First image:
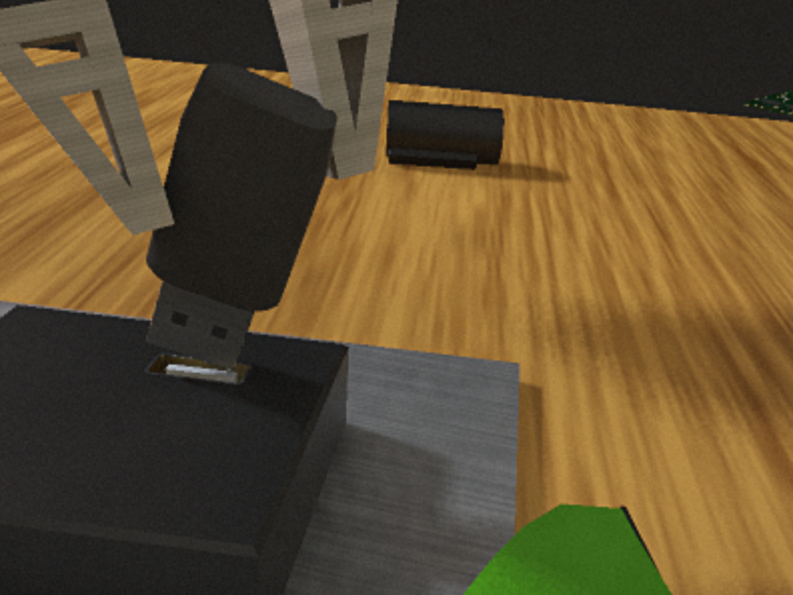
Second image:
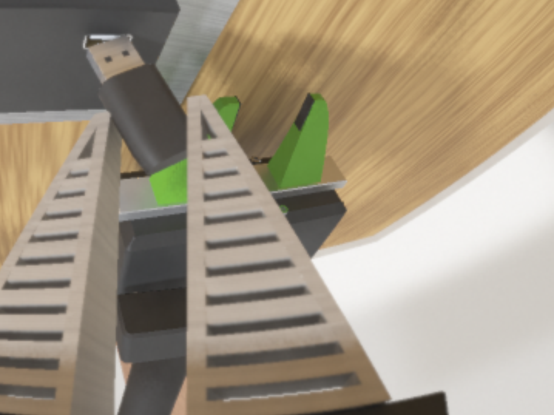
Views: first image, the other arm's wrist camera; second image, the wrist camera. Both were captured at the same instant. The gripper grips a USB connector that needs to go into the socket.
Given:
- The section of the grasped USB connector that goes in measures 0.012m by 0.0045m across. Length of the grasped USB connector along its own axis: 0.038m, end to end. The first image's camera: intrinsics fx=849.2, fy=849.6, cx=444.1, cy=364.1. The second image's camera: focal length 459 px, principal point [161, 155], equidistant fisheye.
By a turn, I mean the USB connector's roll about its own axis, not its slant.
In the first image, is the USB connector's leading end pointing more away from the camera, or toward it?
Away
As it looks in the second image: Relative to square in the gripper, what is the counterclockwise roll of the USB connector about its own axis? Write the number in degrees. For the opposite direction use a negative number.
-31.2
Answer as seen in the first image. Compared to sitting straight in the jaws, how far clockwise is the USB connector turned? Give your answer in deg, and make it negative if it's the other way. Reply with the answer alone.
31.2
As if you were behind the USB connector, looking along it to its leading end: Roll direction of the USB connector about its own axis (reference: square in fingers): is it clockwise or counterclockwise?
Clockwise
